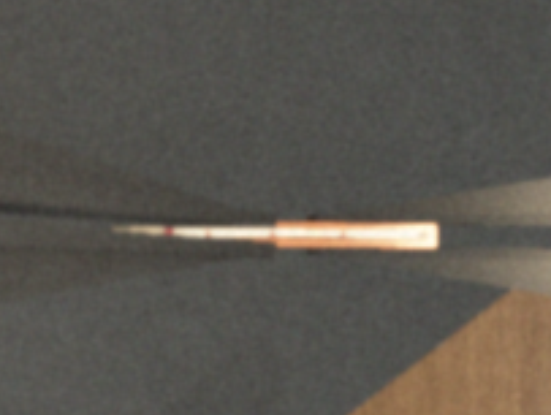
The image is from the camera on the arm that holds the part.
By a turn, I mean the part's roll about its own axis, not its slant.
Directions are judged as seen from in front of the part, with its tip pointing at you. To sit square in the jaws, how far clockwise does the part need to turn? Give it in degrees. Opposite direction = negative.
0

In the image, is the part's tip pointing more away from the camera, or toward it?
away
